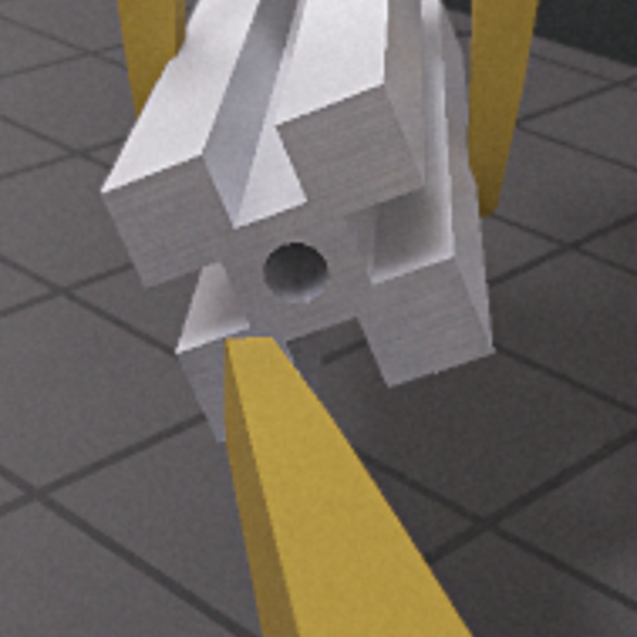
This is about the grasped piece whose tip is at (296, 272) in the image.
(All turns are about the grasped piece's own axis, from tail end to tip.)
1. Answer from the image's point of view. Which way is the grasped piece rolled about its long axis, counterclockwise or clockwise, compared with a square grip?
counterclockwise

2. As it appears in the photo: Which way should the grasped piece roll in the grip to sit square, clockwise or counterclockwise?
clockwise

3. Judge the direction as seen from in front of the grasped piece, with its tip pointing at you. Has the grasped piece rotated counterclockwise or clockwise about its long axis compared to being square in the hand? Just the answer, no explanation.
counterclockwise

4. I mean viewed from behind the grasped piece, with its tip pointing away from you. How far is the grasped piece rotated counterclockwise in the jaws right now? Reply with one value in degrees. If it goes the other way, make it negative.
-22
